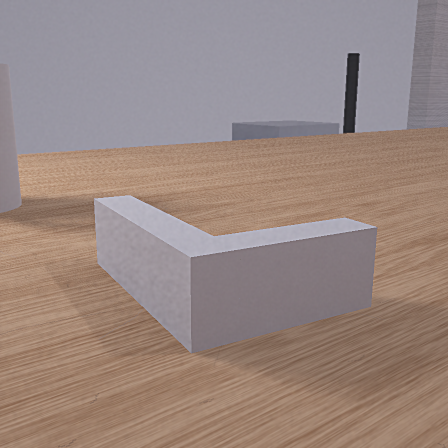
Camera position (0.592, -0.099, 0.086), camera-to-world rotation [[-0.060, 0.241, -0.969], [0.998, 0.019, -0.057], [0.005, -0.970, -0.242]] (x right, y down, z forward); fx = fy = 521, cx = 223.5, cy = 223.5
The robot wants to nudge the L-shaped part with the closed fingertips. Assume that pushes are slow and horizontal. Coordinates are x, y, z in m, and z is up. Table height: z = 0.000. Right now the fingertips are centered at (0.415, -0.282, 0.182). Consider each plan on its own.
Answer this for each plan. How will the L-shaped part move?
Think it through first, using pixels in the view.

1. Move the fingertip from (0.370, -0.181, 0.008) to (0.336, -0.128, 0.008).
Center of mass: (203, 263)
Path: (72, 269) to (197, 250)
Looking along the push, its line passes 0.045 m left of the center of mass.
Pushing on the left turns it clockwise.
Answer: It slides, and turns clockwise by about 40° (seen from above).

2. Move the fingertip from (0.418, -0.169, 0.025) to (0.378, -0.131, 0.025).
Center of mass: (203, 263)
Path: (56, 268) to (179, 240)
Looking along the push, its line passes 0.012 m left of the center of mass.
Pushing on the left turns it clockwise.
Answer: It slides, and turns clockwise by about 10° (seen from above).

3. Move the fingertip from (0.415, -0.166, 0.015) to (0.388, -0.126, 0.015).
Center of mass: (203, 263)
Path: (70, 291) to (187, 271)
The line of the push goes through the center of mass.
That leaves almost no lever to turn it.
Answer: It slides along with almost no turn.

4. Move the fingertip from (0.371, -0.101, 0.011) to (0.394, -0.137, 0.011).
Center of mass: (203, 263)
Path: (249, 268) to (157, 284)
Looking along the push, its line passes 0.001 m right of the center of mass.
That leaves almost no lever to turn it.
Answer: It slides along with almost no turn.

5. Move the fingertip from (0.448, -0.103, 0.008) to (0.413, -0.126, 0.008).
Center of mass: (203, 263)
Path: (238, 359) to (180, 310)
Looking along the push, its line passes 0.021 m left of the center of mass.
Pushing on the left turns it clockwise.
Answer: It slides, and turns clockwise by about 15° (seen from above).
